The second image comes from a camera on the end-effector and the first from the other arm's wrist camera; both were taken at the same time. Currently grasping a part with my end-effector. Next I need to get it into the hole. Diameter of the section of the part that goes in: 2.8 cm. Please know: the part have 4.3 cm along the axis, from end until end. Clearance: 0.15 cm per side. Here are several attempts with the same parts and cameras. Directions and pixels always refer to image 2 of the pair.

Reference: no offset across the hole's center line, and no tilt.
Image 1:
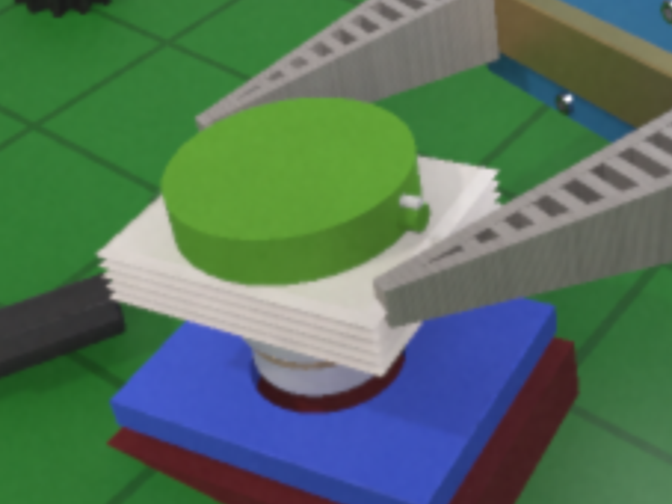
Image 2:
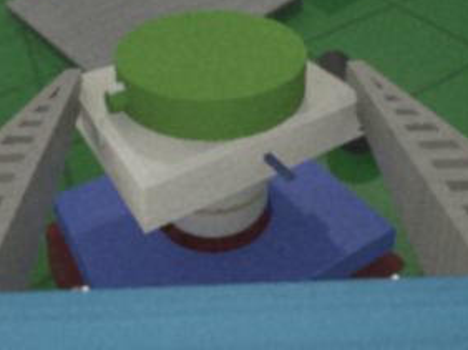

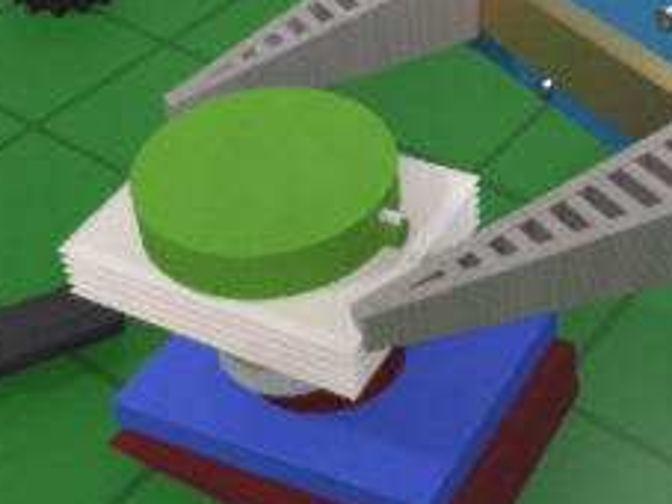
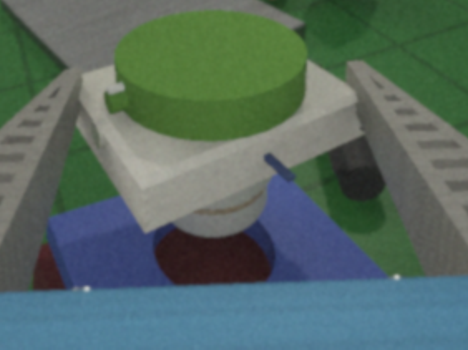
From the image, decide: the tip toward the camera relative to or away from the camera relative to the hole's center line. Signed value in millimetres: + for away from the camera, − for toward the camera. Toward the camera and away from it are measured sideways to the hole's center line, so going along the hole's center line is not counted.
6.9
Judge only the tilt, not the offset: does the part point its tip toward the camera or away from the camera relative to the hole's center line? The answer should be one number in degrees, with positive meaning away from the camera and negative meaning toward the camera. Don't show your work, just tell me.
1
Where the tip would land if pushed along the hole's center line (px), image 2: (209, 223)
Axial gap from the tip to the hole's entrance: 8.6 mm

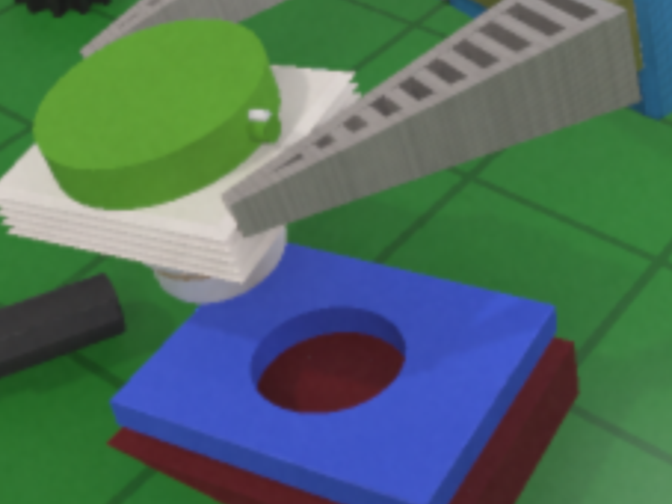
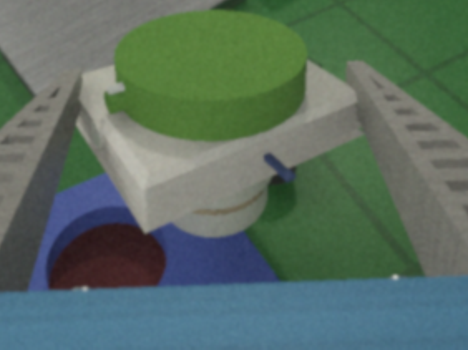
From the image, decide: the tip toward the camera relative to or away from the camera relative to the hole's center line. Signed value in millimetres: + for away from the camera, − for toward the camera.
4.8
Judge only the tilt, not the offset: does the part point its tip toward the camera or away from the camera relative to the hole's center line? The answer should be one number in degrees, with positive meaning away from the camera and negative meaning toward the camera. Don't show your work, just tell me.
-9
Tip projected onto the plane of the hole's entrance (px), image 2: (212, 230)
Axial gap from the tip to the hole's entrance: 12.8 mm

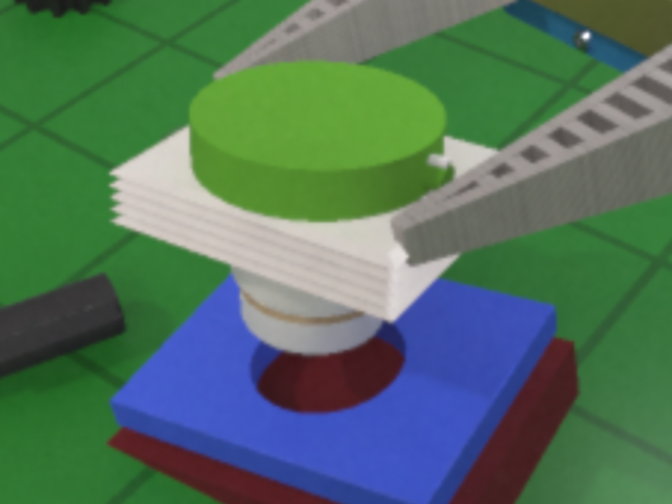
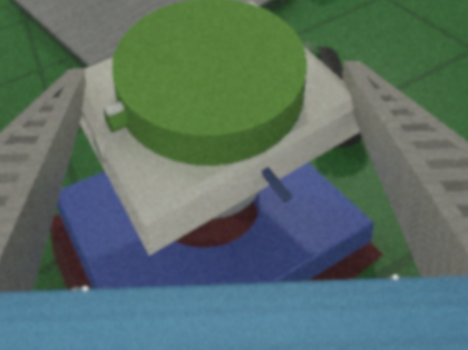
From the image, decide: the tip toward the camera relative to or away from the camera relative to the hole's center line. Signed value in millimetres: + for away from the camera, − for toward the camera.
0.1
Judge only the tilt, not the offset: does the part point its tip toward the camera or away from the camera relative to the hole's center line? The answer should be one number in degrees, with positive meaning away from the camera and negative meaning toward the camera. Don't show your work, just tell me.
11
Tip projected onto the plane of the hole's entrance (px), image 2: (213, 200)
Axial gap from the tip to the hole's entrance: 9.7 mm

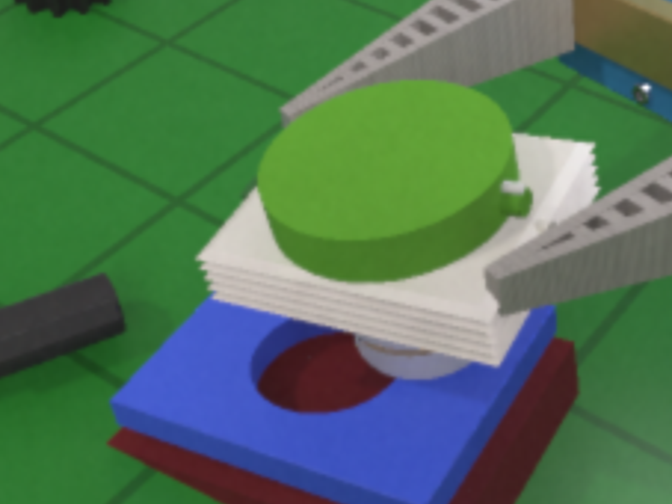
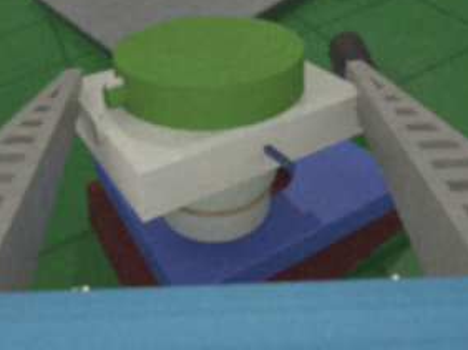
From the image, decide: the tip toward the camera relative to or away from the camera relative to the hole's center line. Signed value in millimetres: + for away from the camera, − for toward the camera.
-18.9
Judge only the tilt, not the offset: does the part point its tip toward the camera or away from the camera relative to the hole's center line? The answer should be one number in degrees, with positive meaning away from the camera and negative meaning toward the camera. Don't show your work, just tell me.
-5
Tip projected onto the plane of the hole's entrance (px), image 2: (215, 212)
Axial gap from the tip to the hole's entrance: 2.3 mm
